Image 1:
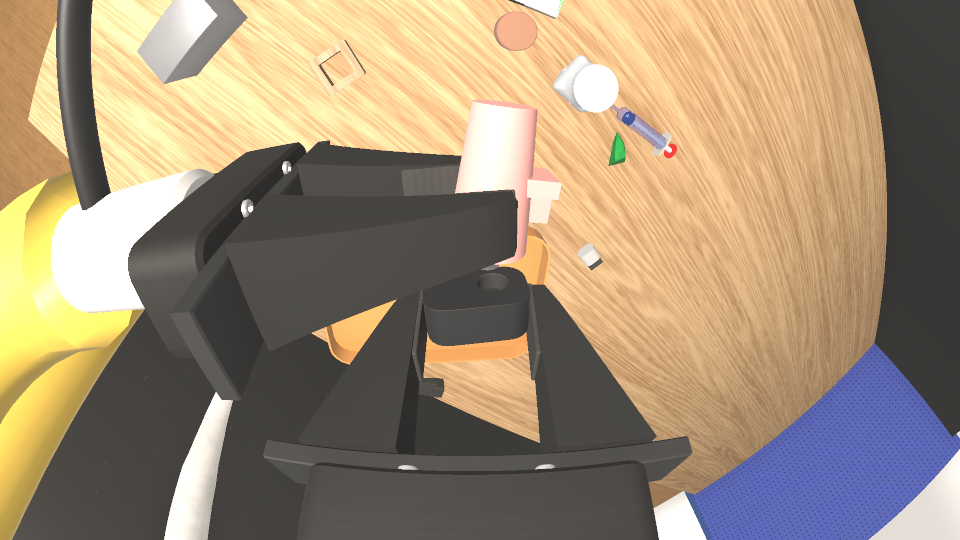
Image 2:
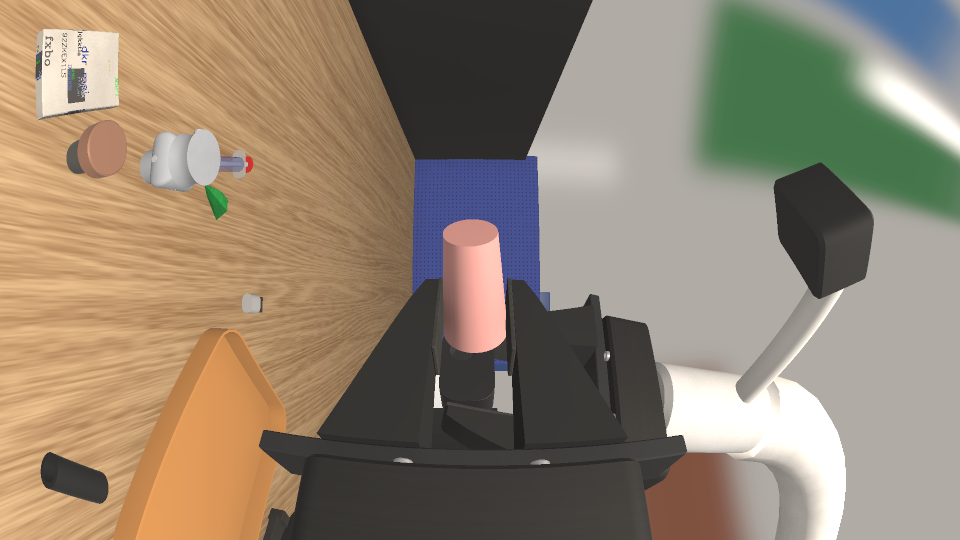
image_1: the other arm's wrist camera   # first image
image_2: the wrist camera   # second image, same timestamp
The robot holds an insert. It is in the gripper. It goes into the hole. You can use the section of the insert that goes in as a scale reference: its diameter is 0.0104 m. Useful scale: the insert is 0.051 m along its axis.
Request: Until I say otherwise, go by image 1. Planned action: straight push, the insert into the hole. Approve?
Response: No. Tilt the insert's rear end 8° left and 4° closer to the camera, pivoting on its tip. Shift the insert 3 mm right and 6 mm farther from the camera. Then slide it straight in.
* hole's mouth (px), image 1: (492, 281)
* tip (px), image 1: (484, 262)
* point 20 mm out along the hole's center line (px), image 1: (491, 231)
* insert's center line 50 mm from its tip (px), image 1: (504, 106)
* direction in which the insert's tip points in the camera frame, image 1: [-0.11, 0.86, 0.49]
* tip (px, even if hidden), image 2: (476, 340)
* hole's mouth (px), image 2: (462, 350)
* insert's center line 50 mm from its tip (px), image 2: (470, 233)
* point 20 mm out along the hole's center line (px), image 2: (461, 321)
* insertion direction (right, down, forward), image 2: [-0.01, 0.73, 0.69]
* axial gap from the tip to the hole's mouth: 12 mm
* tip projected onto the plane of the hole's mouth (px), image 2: (476, 357)
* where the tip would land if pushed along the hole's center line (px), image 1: (484, 292)

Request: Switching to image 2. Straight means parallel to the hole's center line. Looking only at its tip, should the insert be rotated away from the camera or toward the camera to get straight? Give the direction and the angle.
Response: Away from the camera, 9°

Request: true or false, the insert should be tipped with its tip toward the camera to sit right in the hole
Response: false
